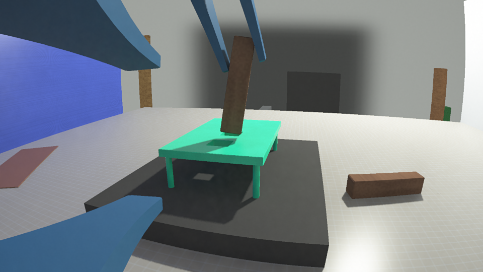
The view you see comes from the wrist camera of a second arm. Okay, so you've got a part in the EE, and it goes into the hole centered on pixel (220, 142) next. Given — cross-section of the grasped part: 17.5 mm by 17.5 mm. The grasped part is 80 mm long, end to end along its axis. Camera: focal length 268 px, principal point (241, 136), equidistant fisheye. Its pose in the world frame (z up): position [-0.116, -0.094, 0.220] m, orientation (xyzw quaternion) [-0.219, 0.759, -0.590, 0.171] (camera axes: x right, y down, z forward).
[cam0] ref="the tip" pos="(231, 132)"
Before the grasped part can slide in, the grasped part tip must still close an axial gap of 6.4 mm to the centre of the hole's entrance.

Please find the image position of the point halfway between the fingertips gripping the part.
(245, 65)
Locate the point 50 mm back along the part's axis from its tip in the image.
(239, 73)
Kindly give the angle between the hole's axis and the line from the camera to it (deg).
74.3°
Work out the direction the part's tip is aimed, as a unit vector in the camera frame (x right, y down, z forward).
[-0.15, 0.98, 0.15]
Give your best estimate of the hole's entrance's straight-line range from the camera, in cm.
21.7 cm
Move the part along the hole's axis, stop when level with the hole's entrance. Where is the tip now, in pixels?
(231, 139)
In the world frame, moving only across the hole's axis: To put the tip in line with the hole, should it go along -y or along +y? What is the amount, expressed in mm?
+y, 13.8 mm
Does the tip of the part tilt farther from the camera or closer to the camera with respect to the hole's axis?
Closer
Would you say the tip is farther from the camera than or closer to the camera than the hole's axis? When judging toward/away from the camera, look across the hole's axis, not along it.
Farther
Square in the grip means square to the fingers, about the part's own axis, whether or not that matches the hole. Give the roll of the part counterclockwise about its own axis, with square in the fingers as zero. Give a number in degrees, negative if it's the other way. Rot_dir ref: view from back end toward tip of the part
10.7
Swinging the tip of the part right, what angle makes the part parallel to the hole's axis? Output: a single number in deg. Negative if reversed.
8.9
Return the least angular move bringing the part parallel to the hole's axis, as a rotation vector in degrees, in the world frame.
[-9, 4, 0]
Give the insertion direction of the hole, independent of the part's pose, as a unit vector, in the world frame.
[0.00, 0.00, -1.00]
